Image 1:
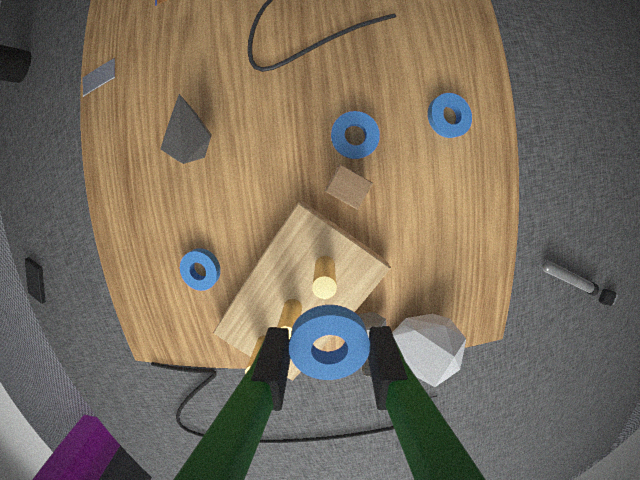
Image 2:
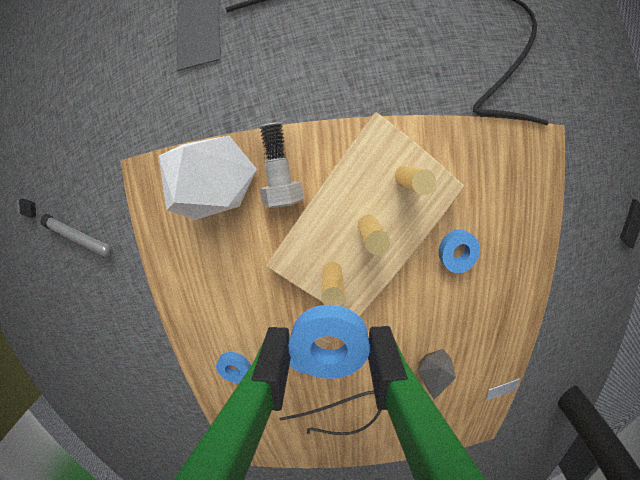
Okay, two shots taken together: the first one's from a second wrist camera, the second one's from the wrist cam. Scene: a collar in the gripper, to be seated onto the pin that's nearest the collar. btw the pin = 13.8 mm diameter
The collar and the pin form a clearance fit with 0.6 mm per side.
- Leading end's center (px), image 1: [328, 337]
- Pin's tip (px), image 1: [324, 287]
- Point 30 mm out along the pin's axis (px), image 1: [323, 313]
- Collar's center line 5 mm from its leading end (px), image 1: [329, 344]
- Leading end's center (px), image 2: [329, 336]
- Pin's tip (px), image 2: [333, 297]
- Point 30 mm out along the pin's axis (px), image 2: [334, 327]
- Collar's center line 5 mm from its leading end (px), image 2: [329, 343]
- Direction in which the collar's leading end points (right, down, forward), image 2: [0.07, -0.30, 0.95]
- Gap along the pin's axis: 43.5 mm
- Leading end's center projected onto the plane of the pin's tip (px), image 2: [329, 290]
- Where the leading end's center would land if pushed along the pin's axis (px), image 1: [328, 295]
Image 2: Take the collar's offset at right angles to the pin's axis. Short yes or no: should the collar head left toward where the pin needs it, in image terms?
No
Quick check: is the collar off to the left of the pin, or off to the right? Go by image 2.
It's off to the left.
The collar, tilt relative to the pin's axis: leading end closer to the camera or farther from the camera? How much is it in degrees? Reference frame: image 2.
0°
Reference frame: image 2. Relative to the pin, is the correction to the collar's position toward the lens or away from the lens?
Away from the lens
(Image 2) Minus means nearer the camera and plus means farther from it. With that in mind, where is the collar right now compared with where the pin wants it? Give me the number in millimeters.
-4.7 mm
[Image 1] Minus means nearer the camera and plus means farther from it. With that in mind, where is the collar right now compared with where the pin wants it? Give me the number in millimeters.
+4.6 mm
